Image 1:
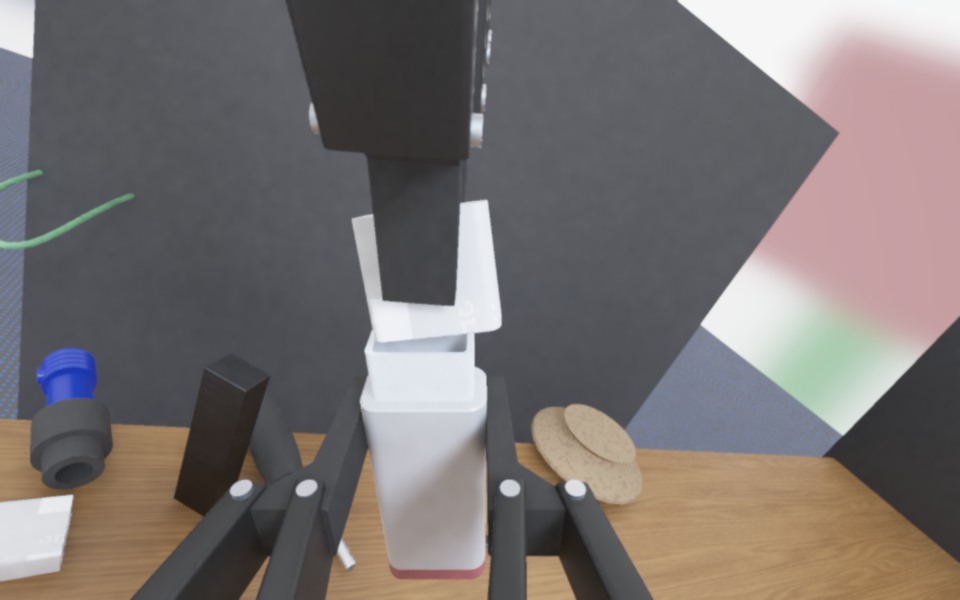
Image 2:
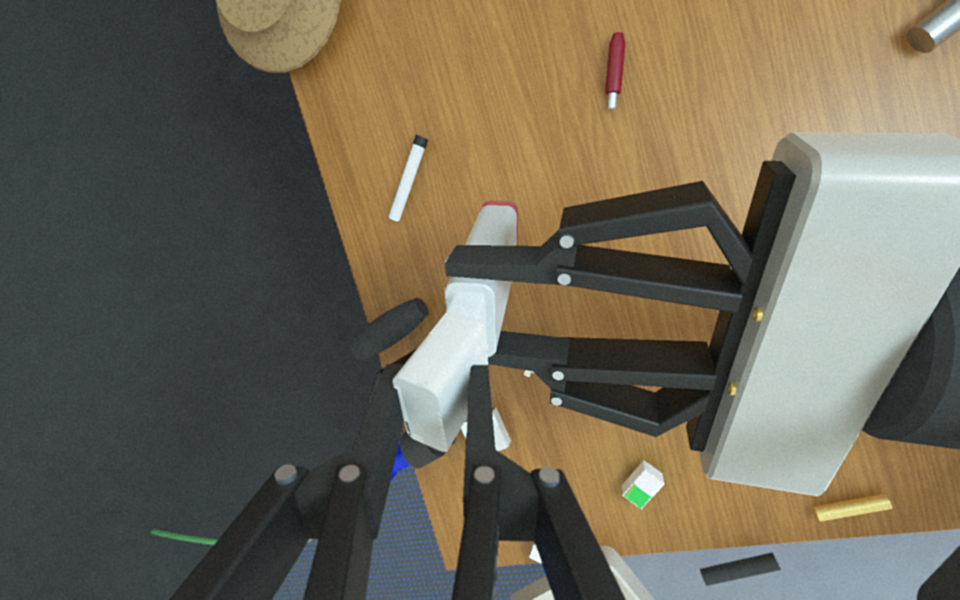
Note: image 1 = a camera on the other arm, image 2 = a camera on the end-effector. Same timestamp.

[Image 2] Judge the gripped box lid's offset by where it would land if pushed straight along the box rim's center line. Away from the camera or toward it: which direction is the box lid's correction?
Away from the camera.
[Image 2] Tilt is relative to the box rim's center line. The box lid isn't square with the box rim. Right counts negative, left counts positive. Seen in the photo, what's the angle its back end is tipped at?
14°
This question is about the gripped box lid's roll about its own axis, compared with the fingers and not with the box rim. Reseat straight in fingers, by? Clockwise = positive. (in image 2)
+3°
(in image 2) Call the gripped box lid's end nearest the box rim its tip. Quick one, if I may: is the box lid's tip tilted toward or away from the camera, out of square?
Toward
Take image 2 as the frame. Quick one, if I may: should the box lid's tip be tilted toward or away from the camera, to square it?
Away
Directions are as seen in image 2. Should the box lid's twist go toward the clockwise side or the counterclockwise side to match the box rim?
counterclockwise
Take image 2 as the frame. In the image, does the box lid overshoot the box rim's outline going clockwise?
Yes.
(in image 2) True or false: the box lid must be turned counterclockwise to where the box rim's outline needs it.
True
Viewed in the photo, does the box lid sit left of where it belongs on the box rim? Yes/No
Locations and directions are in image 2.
No
